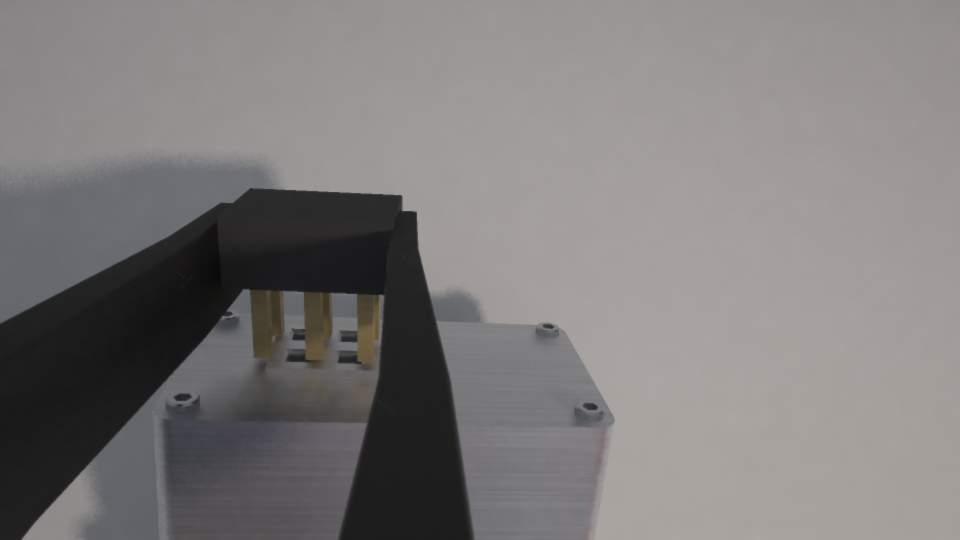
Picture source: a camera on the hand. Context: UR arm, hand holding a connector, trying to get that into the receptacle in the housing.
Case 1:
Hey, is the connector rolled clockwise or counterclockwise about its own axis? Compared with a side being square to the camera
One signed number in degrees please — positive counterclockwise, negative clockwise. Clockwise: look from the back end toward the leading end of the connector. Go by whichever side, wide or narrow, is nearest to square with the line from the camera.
-11

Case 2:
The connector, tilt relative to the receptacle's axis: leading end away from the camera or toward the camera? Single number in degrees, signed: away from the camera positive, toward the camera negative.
1

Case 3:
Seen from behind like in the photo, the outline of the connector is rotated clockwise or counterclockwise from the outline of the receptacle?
clockwise

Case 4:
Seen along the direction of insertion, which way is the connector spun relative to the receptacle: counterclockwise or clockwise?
It's spun clockwise.

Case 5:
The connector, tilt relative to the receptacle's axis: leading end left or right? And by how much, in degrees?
3° right

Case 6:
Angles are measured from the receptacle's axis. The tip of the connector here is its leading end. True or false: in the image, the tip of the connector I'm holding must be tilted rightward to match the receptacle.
False

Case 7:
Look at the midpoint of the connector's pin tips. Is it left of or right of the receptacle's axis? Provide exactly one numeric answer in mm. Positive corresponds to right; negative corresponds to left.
-8

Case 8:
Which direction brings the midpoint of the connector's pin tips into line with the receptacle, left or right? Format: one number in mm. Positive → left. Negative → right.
-8

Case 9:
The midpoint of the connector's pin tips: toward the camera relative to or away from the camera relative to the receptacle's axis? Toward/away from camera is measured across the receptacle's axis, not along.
Toward
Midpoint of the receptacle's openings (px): x=351, y=346
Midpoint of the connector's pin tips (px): x=319, y=345
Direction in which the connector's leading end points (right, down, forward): [-0.05, 0.94, 0.34]
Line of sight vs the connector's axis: 65°
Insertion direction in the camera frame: [-0.09, 0.94, 0.32]
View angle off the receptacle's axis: 65°

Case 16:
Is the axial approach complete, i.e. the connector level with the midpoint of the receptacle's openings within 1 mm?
Yes
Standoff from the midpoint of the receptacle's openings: 1 mm
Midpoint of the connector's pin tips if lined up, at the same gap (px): x=351, y=343
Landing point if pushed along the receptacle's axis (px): x=319, y=348
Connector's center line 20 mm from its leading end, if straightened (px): x=321, y=267
